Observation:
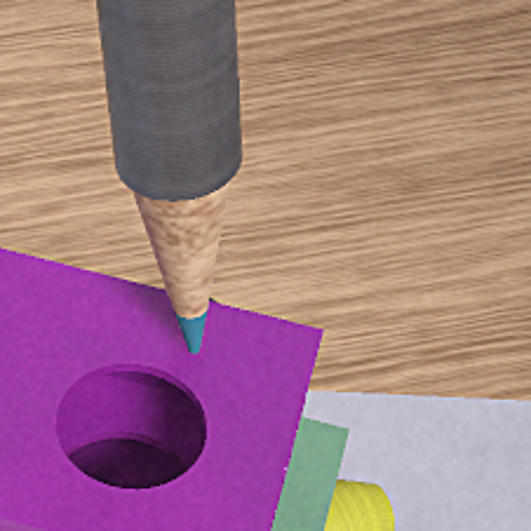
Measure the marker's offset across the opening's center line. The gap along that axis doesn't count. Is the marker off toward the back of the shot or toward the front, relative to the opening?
Toward the back
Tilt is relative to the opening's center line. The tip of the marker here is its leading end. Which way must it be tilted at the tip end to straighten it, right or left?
left
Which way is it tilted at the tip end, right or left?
right
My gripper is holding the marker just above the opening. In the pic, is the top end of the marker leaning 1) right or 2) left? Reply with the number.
2
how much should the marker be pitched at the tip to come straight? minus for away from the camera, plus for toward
-5°
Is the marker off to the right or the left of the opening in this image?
The right
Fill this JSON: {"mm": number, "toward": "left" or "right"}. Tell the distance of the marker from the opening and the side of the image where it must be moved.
{"mm": 6.9, "toward": "left"}
